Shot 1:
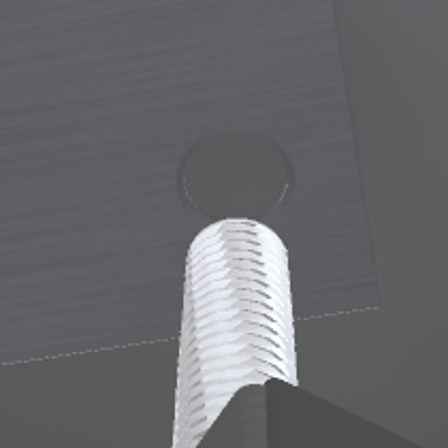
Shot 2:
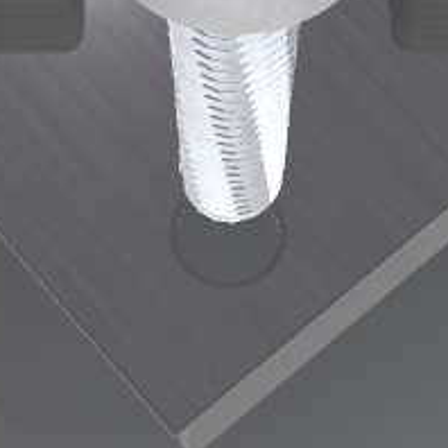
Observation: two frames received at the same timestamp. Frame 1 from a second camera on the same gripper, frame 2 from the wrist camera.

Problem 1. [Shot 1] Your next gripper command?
It's lined up and straight, so push it straight in.

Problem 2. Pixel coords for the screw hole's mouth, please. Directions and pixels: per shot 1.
[235, 182]

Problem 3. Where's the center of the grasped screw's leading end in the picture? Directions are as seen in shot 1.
[237, 260]

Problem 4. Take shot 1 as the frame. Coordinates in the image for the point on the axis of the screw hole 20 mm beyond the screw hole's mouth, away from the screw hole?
[235, 265]

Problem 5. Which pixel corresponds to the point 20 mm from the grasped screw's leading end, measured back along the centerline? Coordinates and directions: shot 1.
[237, 366]

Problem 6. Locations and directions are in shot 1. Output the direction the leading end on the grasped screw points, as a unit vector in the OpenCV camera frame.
[-0.01, -0.43, 0.90]

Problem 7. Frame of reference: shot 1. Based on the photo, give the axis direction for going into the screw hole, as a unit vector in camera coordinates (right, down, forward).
[-0.01, -0.43, 0.90]

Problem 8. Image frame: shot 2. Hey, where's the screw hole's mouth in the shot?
[228, 232]

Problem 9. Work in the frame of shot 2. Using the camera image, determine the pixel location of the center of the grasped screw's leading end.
[231, 175]

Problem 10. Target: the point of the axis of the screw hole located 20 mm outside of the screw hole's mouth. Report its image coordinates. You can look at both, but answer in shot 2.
[229, 173]

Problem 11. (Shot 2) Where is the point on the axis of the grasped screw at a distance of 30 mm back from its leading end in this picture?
[233, 51]

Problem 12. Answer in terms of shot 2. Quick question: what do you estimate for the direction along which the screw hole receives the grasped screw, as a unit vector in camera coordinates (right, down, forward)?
[0.00, 0.19, 0.98]

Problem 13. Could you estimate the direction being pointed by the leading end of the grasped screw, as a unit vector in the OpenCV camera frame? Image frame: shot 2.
[0.00, 0.19, 0.98]

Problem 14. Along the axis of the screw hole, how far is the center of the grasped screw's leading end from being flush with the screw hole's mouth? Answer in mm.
19.3 mm

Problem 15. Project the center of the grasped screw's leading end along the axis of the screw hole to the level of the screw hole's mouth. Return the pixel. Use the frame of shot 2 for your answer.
[230, 232]

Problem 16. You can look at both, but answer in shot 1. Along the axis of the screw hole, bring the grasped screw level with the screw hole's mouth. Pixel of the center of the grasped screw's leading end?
[237, 180]
